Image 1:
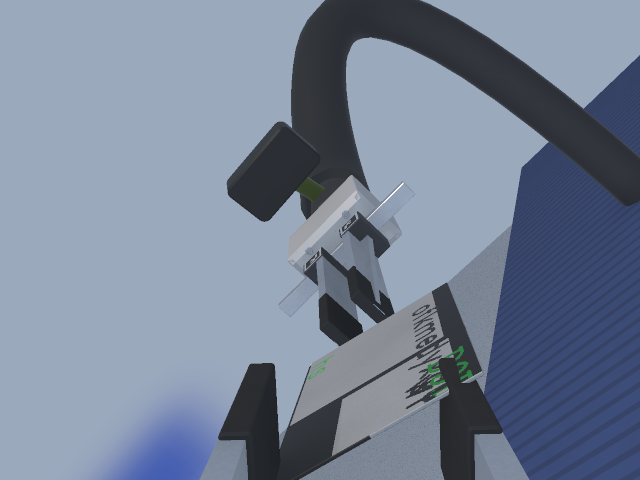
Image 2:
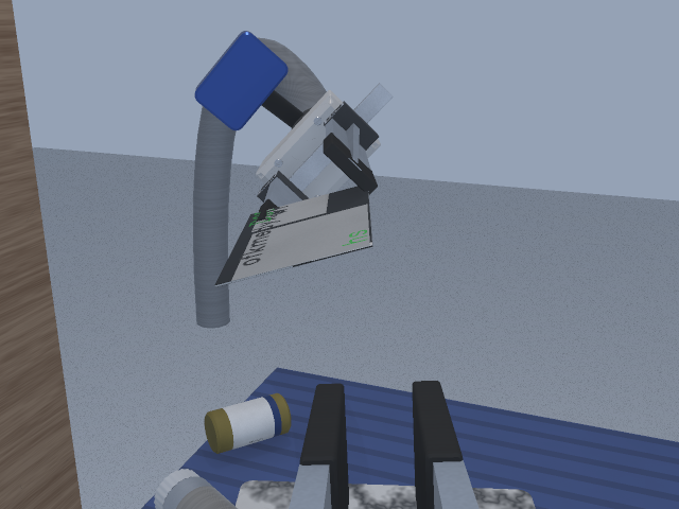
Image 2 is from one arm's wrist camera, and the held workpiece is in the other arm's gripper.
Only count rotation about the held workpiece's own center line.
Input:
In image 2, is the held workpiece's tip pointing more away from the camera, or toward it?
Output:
toward
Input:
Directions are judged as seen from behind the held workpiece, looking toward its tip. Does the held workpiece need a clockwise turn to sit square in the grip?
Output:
yes
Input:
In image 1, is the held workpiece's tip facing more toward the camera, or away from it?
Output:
away
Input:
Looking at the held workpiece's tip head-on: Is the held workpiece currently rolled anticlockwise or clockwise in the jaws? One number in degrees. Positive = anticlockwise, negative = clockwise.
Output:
-31
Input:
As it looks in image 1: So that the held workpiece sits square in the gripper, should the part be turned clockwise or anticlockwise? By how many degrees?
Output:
31° clockwise
